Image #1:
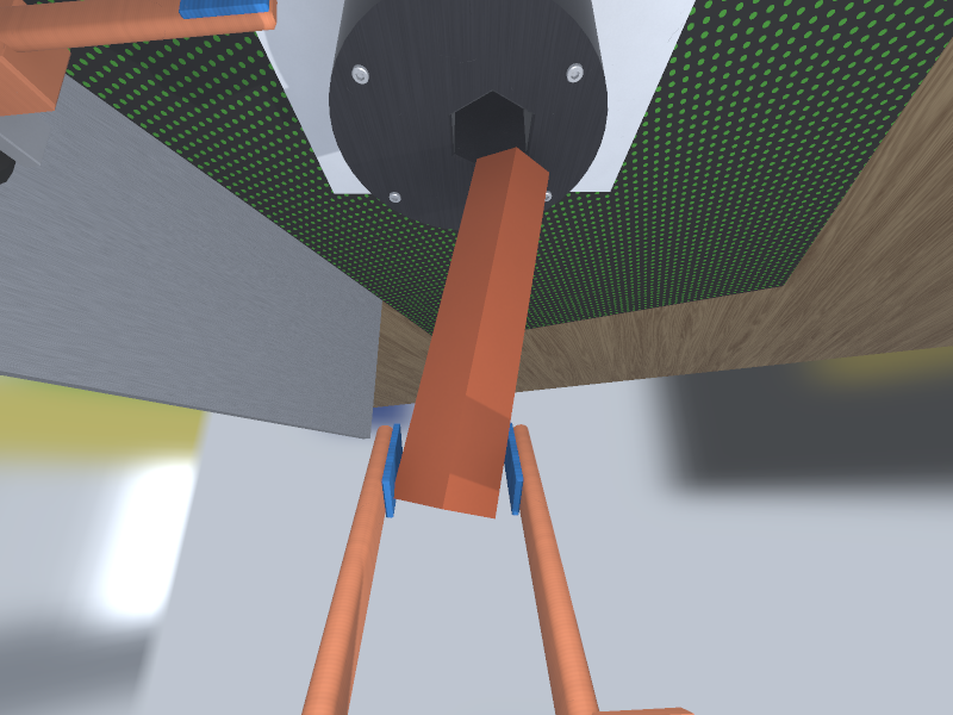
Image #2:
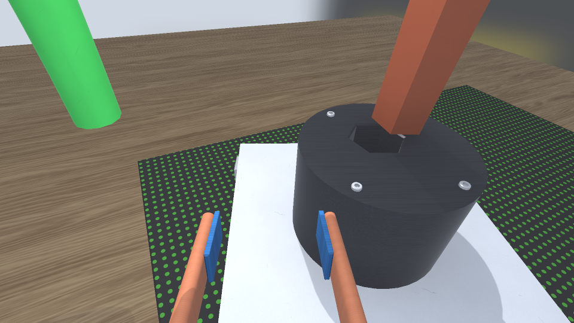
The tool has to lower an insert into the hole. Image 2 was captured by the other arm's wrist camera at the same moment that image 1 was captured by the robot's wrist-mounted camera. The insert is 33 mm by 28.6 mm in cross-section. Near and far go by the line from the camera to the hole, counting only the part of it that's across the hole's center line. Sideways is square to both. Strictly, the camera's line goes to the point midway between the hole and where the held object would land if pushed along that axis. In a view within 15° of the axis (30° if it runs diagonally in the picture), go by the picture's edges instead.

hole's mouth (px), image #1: (491, 136)
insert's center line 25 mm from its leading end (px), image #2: (413, 82)
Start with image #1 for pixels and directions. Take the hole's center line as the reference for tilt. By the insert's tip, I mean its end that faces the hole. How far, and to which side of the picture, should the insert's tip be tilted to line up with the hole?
11° to the left
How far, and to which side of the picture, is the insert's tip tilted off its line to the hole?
11° to the right
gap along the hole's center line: 8.5 mm
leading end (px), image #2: (398, 117)
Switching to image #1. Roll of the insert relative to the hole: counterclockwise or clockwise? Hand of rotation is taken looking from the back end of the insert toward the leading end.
clockwise
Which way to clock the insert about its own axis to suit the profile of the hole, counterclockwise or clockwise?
counterclockwise
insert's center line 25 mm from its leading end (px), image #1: (500, 231)
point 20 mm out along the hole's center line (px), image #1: (492, 177)
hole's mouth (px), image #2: (376, 137)
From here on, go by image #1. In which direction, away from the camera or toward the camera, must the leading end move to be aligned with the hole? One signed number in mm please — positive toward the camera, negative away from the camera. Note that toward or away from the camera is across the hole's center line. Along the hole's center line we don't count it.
14.6
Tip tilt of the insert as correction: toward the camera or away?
As correction, the tip should be tilted 3° toward the camera.
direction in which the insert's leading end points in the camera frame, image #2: [-0.02, 0.64, 0.77]
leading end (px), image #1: (510, 182)
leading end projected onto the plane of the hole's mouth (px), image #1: (509, 166)
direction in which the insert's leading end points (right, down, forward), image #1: [0.18, -0.92, 0.35]
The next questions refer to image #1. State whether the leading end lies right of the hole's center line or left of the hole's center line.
right
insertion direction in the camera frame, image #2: [-0.04, 0.78, 0.63]
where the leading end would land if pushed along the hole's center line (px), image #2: (394, 129)
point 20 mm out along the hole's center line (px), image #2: (385, 106)
